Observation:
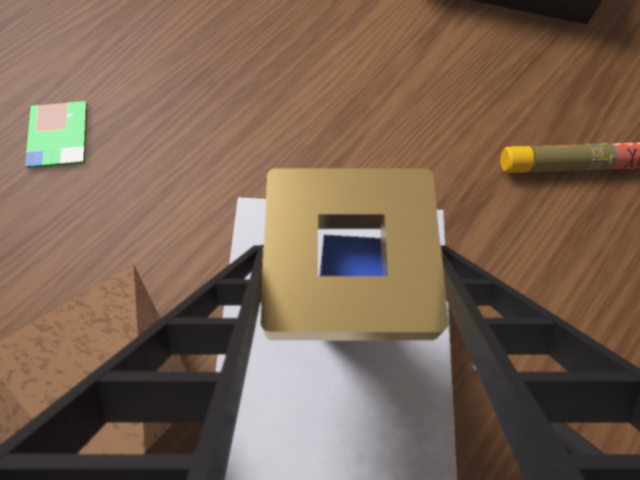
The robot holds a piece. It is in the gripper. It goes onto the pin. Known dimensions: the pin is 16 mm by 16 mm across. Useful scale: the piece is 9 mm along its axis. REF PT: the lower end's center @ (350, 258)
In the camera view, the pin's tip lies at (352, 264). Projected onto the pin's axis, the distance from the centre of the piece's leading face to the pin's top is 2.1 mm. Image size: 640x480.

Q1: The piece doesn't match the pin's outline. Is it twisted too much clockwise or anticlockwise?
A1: anticlockwise
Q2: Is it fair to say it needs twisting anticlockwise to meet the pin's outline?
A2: No
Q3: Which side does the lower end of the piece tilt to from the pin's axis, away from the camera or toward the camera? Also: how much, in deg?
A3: Toward, 0.3°
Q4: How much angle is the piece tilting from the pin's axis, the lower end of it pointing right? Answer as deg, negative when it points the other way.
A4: 2.2
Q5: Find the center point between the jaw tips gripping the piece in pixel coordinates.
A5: (349, 252)
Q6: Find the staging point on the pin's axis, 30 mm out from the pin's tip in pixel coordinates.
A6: (366, 214)
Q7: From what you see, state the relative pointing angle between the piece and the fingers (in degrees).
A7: 46.1°
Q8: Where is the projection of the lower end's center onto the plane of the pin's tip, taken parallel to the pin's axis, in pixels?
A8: (349, 261)
